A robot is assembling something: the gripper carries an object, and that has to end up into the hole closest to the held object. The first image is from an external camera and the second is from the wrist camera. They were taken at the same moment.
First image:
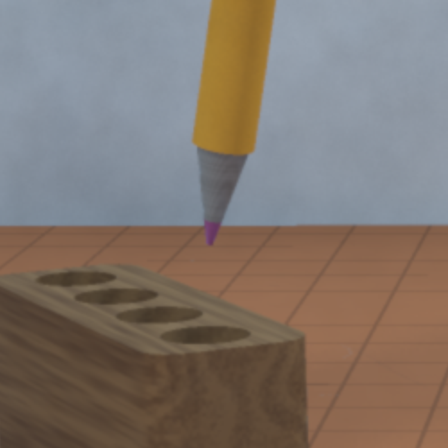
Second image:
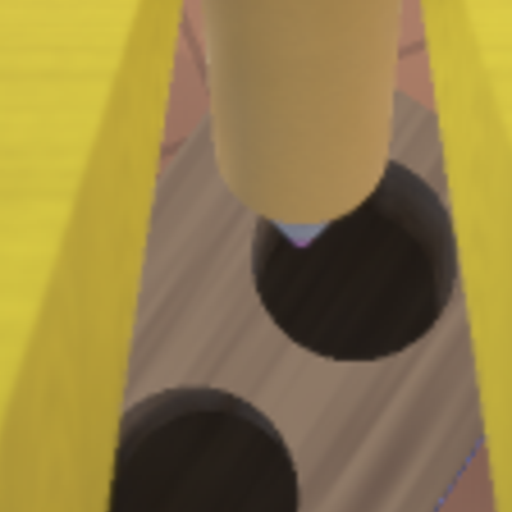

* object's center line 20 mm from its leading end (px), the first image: [222, 154]
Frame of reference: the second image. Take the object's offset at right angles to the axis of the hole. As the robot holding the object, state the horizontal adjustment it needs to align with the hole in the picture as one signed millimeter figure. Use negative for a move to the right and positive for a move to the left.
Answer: -4.9 mm
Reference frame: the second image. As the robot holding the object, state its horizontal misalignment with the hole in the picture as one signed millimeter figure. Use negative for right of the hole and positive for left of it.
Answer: +4.9 mm
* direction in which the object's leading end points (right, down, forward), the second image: [0.00, 0.52, 0.85]
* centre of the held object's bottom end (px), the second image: [301, 240]
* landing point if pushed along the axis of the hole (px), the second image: [302, 268]
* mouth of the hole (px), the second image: [354, 255]
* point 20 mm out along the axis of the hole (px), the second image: [359, 223]
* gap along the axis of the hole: 18.8 mm
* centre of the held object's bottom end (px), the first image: [209, 244]
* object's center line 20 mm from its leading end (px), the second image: [301, 150]
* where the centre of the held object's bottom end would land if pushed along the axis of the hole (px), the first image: [212, 330]
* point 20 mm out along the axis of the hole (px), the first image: [201, 242]
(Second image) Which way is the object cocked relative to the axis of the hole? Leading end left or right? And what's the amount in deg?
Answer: 0°
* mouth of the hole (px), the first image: [205, 335]
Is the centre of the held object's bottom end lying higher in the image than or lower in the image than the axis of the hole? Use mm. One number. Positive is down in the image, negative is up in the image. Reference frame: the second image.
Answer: 1.2
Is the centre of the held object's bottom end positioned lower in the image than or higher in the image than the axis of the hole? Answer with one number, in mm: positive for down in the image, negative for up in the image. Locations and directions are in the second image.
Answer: 1.2
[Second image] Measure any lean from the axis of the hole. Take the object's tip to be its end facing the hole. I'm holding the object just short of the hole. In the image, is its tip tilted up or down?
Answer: Down
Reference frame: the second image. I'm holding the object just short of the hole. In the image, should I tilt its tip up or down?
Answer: Up
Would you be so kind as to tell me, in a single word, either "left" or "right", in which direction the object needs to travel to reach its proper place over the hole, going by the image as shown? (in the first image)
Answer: left
